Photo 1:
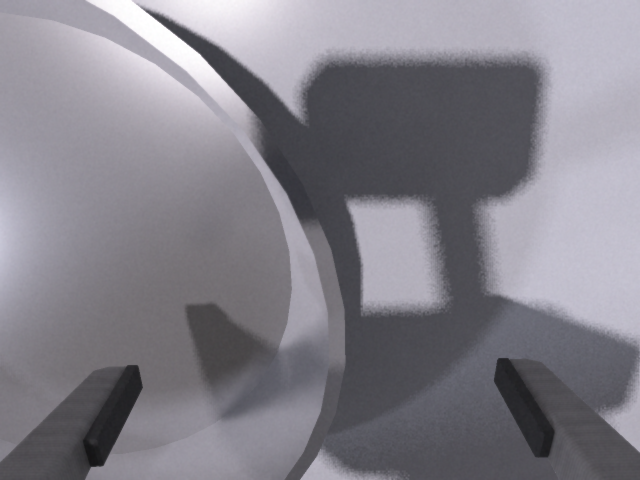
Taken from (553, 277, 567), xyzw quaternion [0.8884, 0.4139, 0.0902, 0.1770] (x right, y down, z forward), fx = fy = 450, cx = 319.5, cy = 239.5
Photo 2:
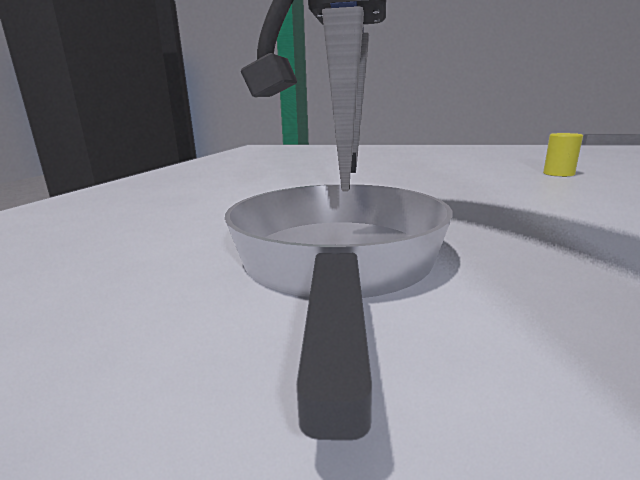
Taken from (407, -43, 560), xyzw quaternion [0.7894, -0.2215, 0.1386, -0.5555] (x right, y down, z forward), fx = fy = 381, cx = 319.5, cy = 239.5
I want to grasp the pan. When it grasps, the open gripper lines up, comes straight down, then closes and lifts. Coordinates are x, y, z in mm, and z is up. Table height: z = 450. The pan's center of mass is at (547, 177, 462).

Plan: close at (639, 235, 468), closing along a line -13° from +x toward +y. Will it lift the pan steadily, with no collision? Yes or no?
No
